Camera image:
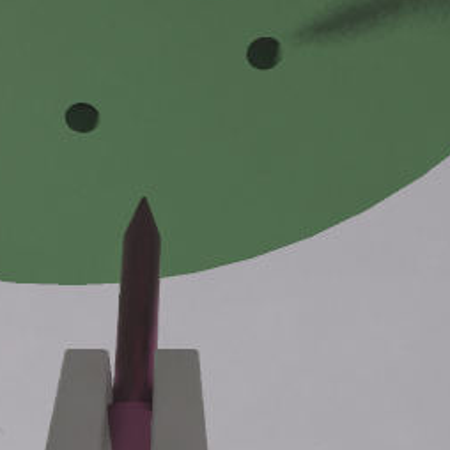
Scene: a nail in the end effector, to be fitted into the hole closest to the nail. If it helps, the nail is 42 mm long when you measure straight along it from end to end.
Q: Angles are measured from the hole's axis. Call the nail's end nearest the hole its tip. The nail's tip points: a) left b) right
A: b

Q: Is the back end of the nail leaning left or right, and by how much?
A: Left, 3°

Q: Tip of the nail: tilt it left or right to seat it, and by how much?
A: Left by 3°

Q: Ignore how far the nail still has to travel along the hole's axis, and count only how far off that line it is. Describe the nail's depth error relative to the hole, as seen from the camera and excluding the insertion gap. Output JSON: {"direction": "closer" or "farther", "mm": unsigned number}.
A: {"direction": "closer", "mm": 3}

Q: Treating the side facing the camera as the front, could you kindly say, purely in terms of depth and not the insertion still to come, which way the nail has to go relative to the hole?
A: Toward the back

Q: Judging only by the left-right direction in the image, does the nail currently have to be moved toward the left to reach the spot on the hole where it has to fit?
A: Yes

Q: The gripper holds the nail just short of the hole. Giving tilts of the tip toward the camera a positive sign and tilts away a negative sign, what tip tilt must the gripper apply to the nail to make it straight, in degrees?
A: -6°

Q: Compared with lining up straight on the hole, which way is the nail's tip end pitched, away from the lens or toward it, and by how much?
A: Toward the lens, 6°
